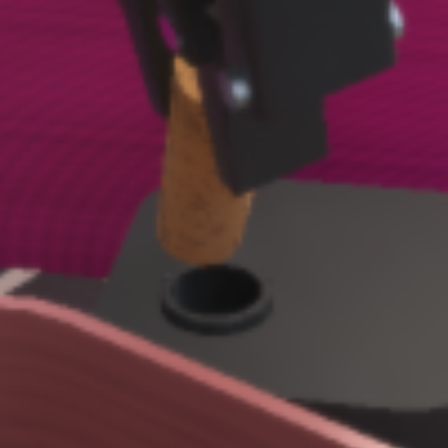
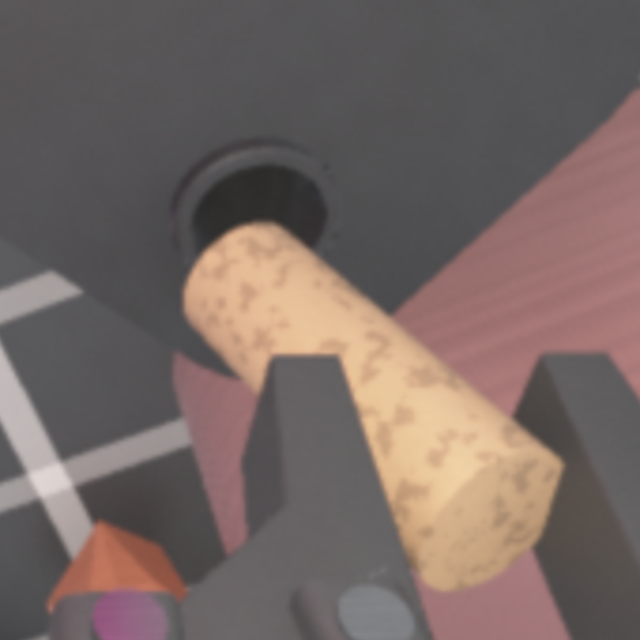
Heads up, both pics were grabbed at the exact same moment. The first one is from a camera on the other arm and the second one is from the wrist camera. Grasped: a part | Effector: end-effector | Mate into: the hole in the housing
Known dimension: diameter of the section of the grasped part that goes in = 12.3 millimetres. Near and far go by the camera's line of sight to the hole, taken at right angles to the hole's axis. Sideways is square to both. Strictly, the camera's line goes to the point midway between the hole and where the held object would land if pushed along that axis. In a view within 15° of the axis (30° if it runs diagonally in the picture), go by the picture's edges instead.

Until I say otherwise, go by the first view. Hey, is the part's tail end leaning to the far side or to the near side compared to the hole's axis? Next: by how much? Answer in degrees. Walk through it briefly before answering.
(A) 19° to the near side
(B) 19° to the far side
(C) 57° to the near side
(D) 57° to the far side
If it were straight, the part would be seen about 58° from end-on
It's seen about 39° from end-on
Its tail end leans 58 - 39 = 19° to the near side, so its tip points to the far side
Final answer: A

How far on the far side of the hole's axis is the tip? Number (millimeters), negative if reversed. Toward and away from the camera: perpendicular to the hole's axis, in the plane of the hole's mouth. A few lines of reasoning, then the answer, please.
The first view: tip at [199, 231], hole at [216, 289]
The second view: tip at [240, 279], hole at [258, 223]
Let g be the gap along the axis, d the offset away from the first view's camera, and s the offset to the right in the first view
s ≈ -2.2 mm
In the first view it looks 8.0 mm out along the axis: 0.83 g + 0.56 d = 8.0
In the second view it looks 3.9 mm out along the axis: 0.59 g - 0.64 d - 0.49 s = 3.9
Solving: g = 7.8 mm, d = 2.8 mm
Final answer: 2.8

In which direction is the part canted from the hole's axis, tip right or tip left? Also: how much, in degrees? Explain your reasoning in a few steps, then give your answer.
Tip at [199, 231]
10 mm back along its center line: [207, 184]
If it were straight, that would be at [197, 166]
The difference has a component of 9.9 px right
At about 7.6 px/mm, that's 9.9 / 7.6 = 1.3 mm
Its tail end leans asin(1.3 / 10) = 7° that way, so its tip points left
Final answer: Left, 7°
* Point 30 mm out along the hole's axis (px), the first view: [212, 93]
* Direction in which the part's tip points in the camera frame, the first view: [-0.08, 0.53, 0.84]
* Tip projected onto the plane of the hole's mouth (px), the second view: [220, 231]
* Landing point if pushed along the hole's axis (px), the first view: [200, 279]
